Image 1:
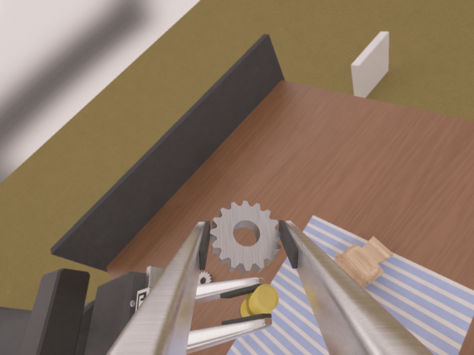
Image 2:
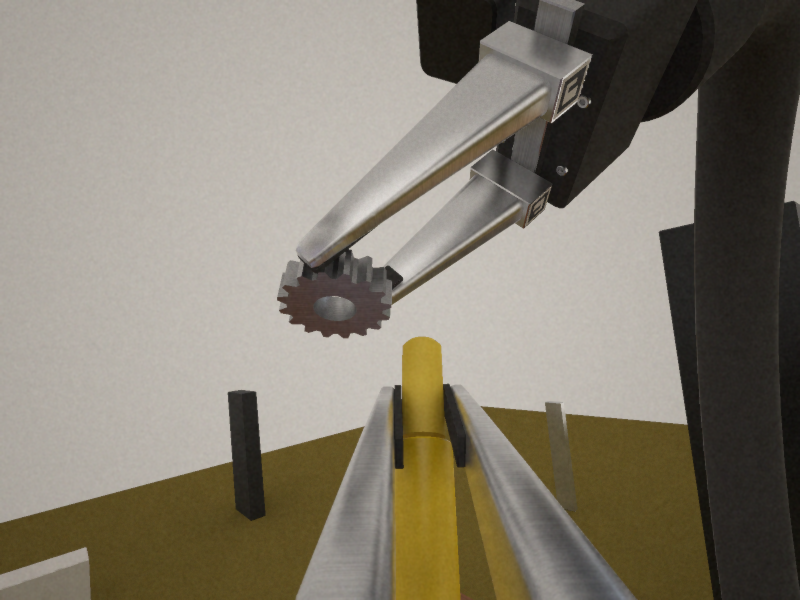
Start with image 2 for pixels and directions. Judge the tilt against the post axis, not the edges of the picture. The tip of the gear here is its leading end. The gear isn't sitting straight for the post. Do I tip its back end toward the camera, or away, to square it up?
Toward
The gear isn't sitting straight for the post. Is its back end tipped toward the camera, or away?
Away
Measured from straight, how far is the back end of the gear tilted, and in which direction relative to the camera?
5°, away from the camera
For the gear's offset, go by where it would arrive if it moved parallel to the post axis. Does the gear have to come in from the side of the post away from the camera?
No
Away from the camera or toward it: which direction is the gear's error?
Toward the camera.
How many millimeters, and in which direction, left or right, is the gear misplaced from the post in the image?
30.0 mm, left
